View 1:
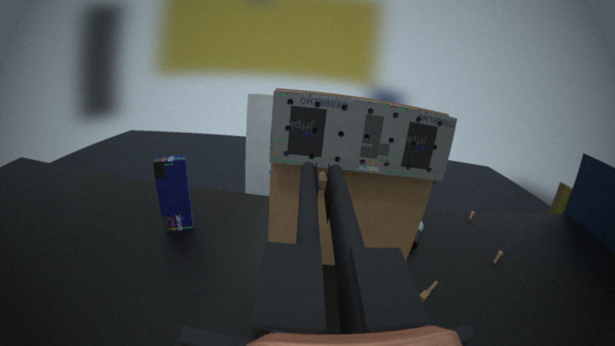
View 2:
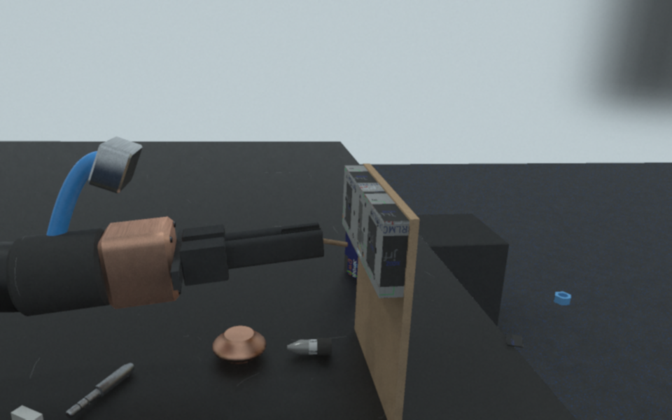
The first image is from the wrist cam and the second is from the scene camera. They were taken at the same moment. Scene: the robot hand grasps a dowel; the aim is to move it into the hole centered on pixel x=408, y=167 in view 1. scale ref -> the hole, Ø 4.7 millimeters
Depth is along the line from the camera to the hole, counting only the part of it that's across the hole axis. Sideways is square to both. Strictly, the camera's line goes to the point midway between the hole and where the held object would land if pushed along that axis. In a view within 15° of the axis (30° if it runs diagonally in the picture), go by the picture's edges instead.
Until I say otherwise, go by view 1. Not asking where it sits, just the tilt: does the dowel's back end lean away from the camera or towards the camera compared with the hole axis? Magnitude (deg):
towards, 10 degrees
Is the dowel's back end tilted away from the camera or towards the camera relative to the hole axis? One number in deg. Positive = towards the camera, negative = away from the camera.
10
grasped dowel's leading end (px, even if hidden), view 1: [322, 173]
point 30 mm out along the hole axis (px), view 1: [423, 181]
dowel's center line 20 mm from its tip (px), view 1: [321, 179]
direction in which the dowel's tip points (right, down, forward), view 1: [0.09, -0.19, 0.98]
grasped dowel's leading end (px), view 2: [347, 244]
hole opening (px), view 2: [368, 264]
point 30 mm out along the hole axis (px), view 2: [327, 266]
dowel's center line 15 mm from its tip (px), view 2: [330, 242]
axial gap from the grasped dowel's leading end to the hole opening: 2.4 mm
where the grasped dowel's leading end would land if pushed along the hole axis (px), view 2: [350, 244]
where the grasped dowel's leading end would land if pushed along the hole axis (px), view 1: [322, 172]
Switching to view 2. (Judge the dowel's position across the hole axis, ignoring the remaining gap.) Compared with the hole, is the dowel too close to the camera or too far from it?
Too far
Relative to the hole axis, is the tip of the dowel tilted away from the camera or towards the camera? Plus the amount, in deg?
0 degrees
